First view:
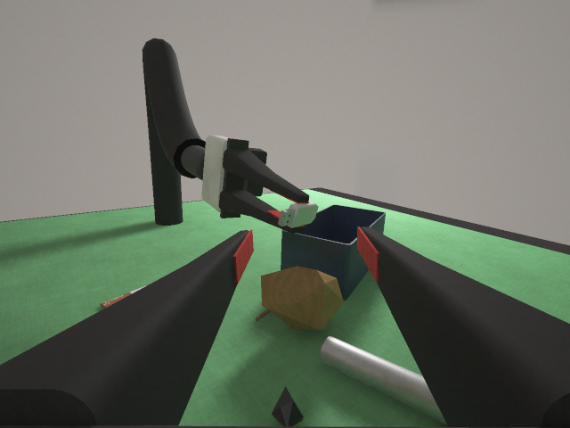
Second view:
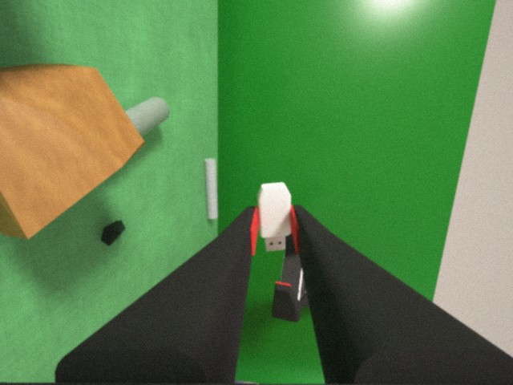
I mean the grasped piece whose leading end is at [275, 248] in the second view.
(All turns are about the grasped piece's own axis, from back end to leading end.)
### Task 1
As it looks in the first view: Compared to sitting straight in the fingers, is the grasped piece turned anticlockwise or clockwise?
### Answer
Clockwise
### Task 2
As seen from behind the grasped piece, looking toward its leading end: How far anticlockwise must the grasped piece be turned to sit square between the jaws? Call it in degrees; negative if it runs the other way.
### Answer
-7.3
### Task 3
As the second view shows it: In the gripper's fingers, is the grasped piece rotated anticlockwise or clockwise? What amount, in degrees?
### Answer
Anticlockwise, 7.3°
